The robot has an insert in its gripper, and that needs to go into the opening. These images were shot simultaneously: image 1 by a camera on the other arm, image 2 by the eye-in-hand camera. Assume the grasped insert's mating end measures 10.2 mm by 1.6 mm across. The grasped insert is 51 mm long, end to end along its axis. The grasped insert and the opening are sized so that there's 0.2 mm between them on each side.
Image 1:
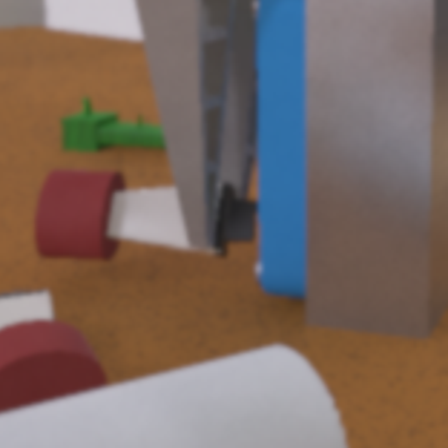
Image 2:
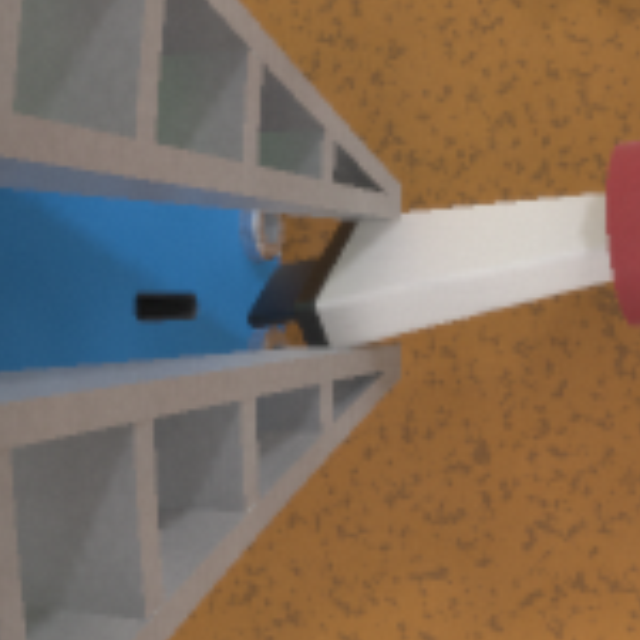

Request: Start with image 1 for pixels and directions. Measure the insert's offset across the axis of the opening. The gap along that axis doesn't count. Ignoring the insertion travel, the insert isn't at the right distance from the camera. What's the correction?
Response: Bring it closer to the camera.
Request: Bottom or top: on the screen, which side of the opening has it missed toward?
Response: bottom
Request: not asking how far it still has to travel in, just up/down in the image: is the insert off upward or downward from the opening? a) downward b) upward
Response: a
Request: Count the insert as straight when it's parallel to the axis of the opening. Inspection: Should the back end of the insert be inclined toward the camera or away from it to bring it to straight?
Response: The back end should be inclined 4° away from the camera.
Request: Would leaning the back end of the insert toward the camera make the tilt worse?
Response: Yes
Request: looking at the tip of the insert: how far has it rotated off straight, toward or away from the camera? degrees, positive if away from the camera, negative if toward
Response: +4°
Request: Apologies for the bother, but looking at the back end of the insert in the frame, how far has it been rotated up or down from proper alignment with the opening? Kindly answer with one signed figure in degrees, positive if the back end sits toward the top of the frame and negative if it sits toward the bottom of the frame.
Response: -3°
